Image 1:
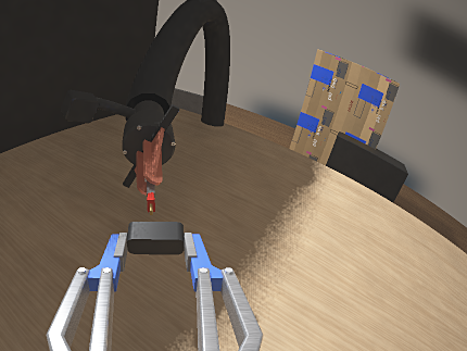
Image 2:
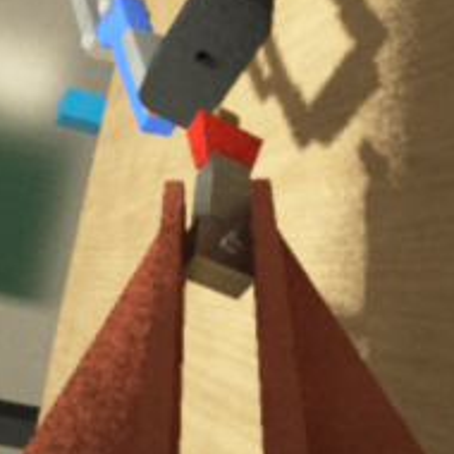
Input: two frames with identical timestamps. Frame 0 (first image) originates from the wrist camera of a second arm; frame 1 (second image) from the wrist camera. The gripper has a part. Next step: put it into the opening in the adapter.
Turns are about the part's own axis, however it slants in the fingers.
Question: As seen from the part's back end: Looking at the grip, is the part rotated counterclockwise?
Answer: No
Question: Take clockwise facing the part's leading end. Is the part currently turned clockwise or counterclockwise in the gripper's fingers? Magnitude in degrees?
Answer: 31 degrees counterclockwise
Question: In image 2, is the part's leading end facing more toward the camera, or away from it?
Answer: Away
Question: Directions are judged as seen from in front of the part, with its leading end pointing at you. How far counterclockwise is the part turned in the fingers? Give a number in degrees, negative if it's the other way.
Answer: 31
